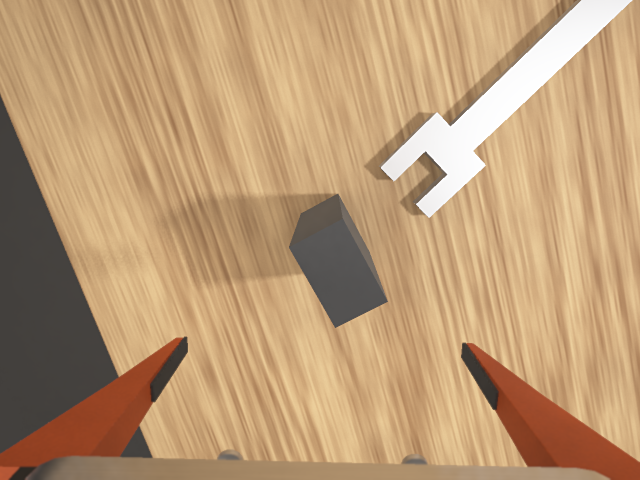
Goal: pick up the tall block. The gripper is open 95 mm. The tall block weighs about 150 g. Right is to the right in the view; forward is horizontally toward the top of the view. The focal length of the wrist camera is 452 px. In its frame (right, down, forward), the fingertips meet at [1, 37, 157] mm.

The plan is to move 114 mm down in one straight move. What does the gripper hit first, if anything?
Nothing

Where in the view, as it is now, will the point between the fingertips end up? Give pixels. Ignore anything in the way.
[325, 260]

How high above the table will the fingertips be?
70 mm

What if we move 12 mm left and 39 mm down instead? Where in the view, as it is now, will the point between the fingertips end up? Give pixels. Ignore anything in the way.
[297, 306]

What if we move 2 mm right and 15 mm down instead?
[329, 329]

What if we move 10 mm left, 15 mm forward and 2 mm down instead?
[293, 304]

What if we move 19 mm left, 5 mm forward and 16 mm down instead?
[274, 315]

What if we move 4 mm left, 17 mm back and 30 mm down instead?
[315, 352]

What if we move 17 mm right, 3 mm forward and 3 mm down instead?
[371, 335]

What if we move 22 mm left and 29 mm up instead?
[247, 391]

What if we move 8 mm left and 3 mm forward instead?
[302, 337]
